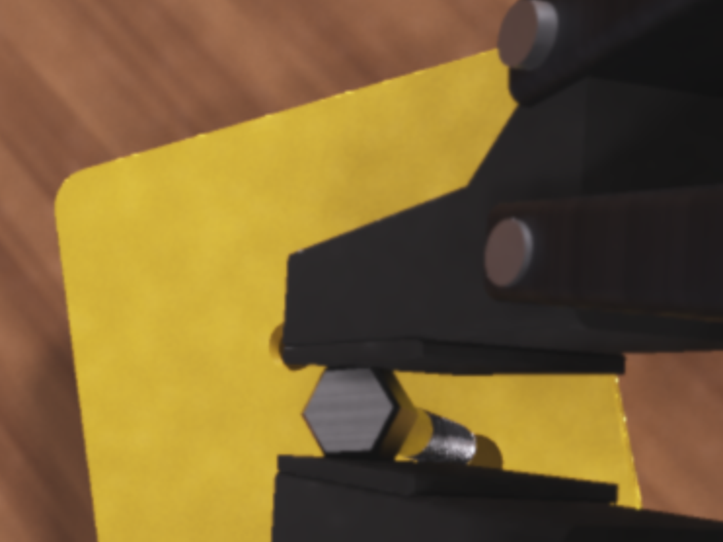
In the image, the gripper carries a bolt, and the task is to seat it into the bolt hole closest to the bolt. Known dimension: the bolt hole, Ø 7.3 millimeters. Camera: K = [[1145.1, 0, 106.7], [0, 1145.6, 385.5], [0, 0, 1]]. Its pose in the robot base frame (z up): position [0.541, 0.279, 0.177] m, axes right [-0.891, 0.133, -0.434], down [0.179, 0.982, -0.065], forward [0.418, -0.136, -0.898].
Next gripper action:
Swing the bolt's rear end 9 deg right and 5 deg toward the bottom of the picture, pivoting on its leading end. Shift the bolt 1.3 mm right and 1.8 mm toward the bottom of the picture. Then guide it straight in.
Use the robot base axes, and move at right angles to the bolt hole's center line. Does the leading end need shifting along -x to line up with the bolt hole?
yes
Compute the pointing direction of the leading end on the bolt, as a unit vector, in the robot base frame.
[-0.14, 0.12, -0.98]
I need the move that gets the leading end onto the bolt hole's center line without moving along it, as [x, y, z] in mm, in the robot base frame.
[-1.0, 2.0, 0.0]
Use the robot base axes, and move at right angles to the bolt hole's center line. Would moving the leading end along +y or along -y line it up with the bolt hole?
+y
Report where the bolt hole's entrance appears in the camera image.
(473, 461)
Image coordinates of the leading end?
(453, 446)
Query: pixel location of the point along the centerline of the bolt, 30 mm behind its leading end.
(357, 413)
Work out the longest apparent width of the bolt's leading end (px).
47 px
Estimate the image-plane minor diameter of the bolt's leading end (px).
46 px
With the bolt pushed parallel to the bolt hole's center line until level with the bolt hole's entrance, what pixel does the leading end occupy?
(462, 447)
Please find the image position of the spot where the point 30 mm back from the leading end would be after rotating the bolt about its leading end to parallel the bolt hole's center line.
(403, 441)
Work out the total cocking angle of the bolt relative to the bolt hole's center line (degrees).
11 deg
